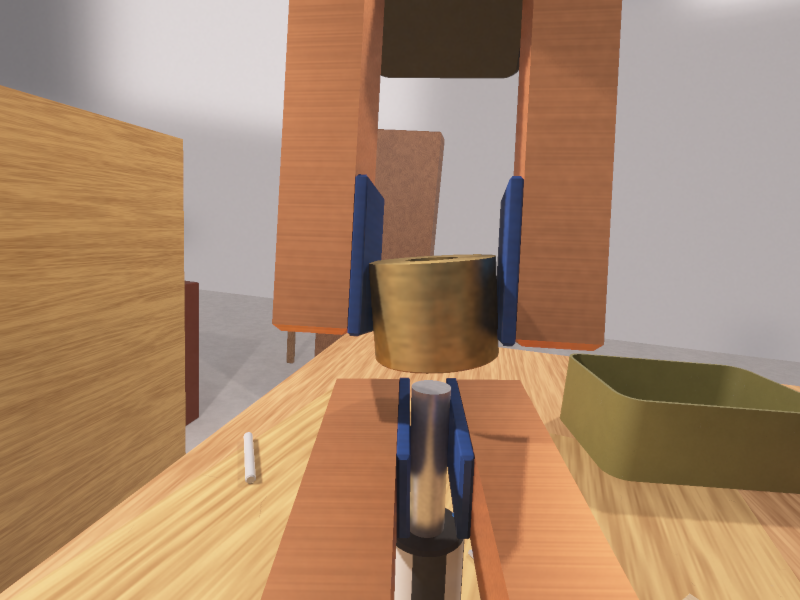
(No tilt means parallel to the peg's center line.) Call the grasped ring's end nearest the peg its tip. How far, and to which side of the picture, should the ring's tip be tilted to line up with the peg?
5° to the left

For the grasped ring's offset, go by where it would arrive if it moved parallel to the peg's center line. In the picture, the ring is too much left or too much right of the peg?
Too much right

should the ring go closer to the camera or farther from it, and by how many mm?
farther from the camera, 2.4 mm

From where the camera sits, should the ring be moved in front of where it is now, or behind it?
behind
